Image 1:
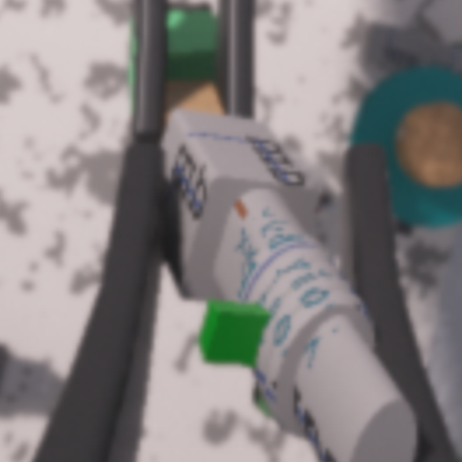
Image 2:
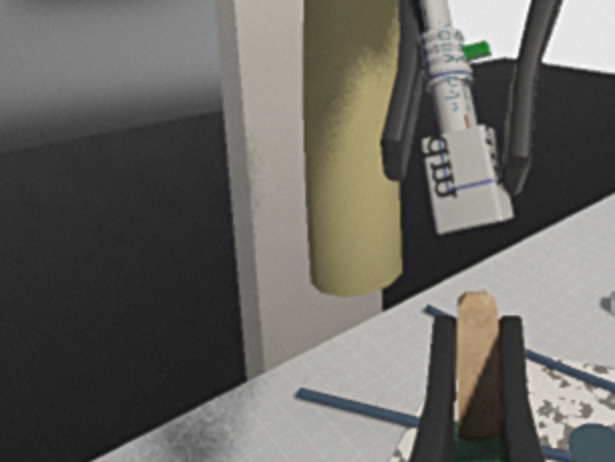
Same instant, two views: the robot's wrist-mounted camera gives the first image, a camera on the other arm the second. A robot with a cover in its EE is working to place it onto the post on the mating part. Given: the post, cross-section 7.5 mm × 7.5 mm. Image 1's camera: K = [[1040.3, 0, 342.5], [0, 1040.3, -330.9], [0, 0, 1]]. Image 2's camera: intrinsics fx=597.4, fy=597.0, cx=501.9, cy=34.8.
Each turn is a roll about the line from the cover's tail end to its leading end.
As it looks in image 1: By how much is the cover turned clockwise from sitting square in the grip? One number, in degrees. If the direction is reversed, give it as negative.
15.9
